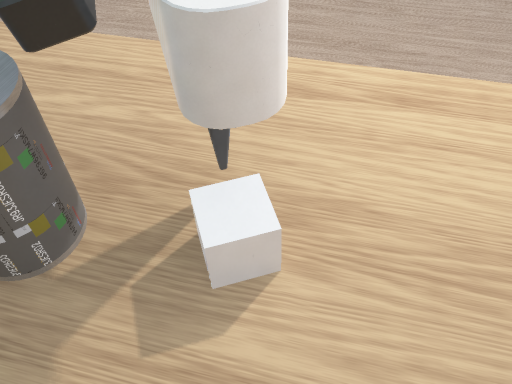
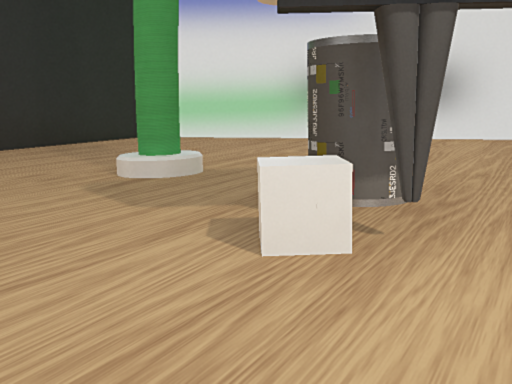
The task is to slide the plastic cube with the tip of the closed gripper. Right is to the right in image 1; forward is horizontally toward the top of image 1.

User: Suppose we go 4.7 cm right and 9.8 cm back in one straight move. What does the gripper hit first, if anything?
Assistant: The plastic cube
